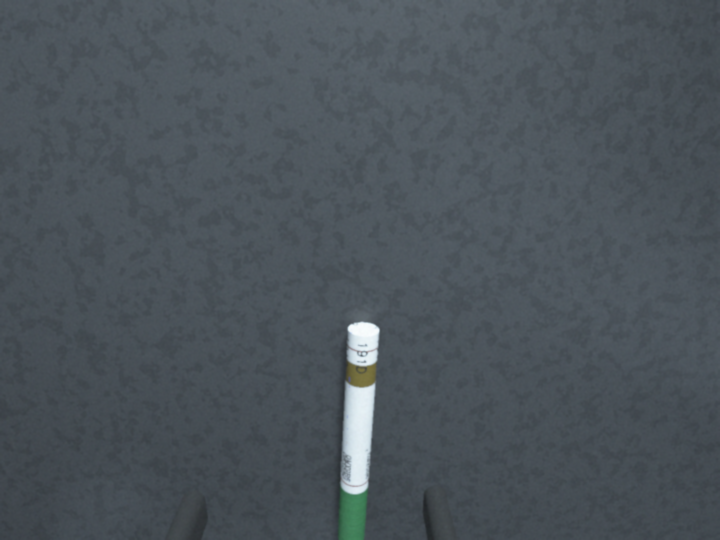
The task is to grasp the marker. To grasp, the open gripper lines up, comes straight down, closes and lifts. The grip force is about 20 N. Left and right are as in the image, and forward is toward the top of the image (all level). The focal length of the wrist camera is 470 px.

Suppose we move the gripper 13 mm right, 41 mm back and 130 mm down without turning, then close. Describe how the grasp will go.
It's held firmly, and lifts cleanly.
